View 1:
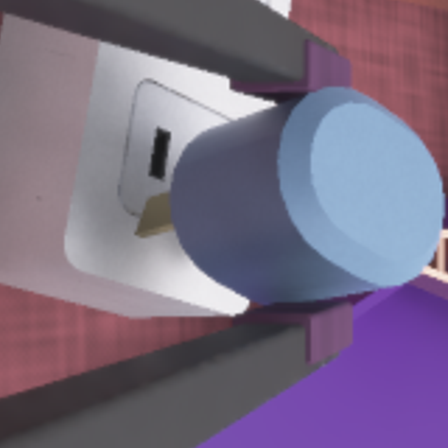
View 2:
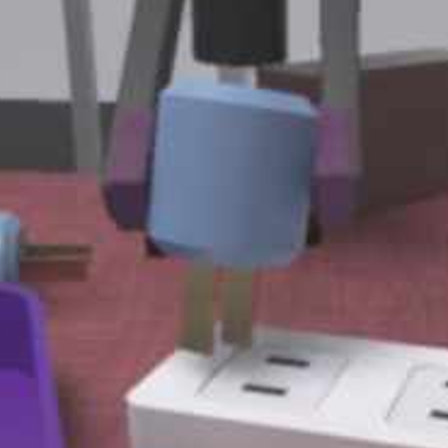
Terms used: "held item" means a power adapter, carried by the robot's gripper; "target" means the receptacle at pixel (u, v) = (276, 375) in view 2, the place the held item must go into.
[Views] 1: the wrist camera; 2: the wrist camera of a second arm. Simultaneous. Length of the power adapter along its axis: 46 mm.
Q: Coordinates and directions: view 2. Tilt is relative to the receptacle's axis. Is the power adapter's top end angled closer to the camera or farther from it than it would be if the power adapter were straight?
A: It's angled farther from the camera.
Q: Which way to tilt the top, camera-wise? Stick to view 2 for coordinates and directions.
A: Toward the camera.
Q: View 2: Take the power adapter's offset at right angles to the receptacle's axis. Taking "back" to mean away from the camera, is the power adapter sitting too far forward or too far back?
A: too far back
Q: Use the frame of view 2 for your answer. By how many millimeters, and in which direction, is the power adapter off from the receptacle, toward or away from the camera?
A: 6.7 mm away from the camera
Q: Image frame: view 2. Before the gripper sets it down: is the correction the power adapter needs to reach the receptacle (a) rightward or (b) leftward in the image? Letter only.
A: a
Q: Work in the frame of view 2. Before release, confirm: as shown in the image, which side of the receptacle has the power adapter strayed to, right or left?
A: Left
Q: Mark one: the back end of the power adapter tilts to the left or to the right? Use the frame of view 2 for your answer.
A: right
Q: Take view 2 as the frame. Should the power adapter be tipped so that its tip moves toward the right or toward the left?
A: Its tip should move toward the right.
